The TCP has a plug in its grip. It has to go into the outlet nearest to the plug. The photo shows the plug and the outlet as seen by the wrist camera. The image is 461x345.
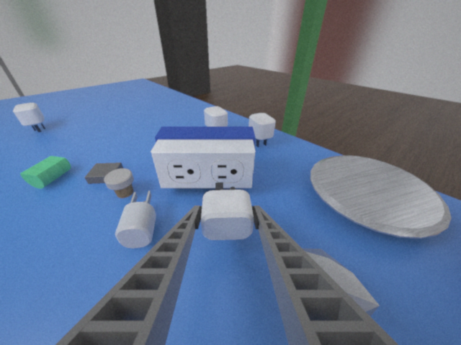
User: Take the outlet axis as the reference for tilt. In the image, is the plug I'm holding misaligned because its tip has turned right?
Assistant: No

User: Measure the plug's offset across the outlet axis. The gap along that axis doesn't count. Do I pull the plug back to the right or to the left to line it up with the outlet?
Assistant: right

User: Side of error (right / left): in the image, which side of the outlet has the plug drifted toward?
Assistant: Left

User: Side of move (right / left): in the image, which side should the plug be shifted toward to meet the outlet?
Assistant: Right
